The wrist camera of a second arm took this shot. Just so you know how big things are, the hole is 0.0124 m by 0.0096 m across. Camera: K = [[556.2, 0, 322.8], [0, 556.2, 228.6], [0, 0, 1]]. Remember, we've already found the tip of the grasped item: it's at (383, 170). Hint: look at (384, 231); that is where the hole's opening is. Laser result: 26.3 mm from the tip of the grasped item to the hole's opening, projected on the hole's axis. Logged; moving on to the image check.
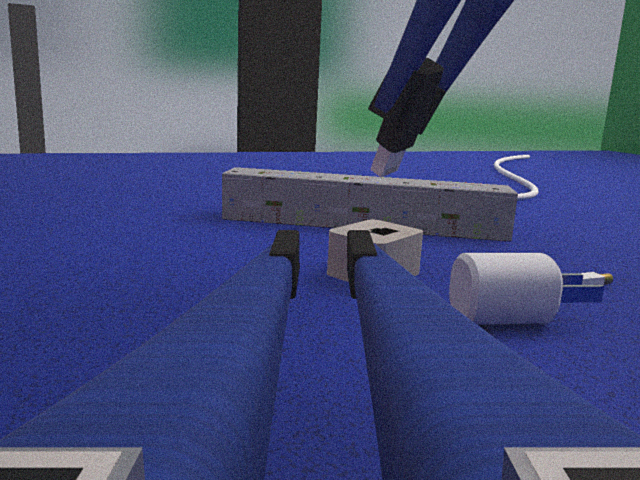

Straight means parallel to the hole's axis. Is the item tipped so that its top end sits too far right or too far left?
right
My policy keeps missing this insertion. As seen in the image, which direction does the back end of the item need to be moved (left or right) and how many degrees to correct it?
Left, 14 degrees
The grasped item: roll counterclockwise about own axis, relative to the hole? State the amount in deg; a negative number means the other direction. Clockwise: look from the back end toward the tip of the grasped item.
-3
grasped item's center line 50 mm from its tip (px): (423, 69)
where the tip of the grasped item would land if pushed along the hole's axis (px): (379, 227)
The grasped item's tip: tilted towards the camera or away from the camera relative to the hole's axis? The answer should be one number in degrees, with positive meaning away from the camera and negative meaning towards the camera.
27
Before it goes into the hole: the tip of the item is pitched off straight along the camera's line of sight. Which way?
Away from the lens
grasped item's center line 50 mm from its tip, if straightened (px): (392, 54)
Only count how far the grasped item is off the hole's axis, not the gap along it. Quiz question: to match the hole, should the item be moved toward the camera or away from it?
Toward it
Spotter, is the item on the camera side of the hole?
No
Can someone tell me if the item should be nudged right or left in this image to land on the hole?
It should be nudged right.
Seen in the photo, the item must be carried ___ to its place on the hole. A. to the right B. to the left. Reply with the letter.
A
